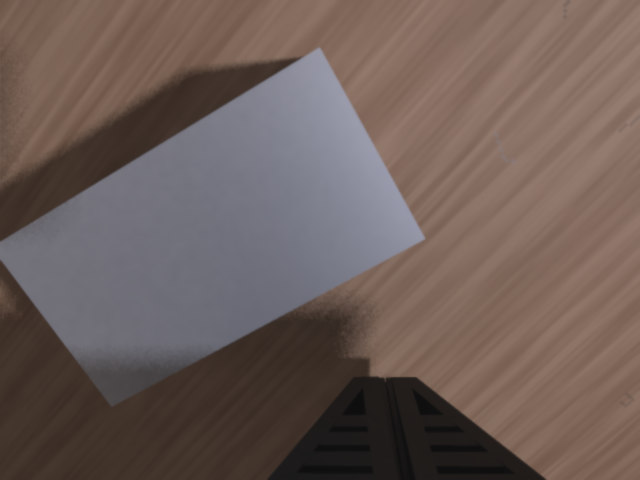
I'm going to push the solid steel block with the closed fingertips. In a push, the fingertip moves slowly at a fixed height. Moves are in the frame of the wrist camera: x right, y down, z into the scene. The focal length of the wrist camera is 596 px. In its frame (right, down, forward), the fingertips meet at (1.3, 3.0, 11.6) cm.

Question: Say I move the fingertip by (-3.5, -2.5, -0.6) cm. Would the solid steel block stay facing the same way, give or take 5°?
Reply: No

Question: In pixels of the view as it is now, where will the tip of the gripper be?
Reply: (196, 267)

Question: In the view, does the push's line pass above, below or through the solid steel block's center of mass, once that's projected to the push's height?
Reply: Below it
